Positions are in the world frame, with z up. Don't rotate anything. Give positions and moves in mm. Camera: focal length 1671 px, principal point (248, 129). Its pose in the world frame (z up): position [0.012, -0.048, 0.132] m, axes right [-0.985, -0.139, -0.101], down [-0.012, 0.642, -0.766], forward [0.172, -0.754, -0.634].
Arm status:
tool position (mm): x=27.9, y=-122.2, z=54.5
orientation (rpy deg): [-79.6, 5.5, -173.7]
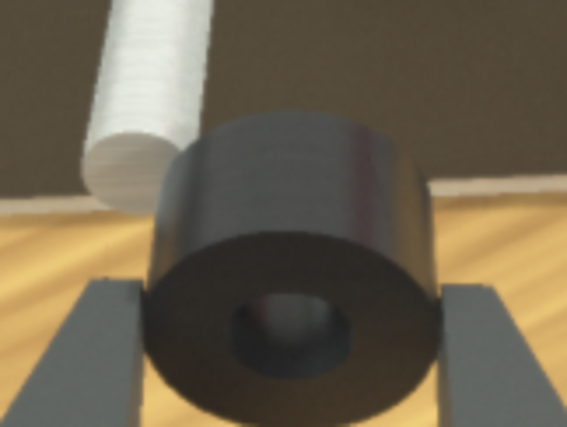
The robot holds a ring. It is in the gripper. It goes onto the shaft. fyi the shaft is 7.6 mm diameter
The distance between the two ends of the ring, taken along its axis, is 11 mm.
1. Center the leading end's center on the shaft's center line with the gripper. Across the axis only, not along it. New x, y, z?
x=38.5, y=-121.2, z=57.5
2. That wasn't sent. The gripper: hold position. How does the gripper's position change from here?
x=0.0, y=0.0, z=0.0
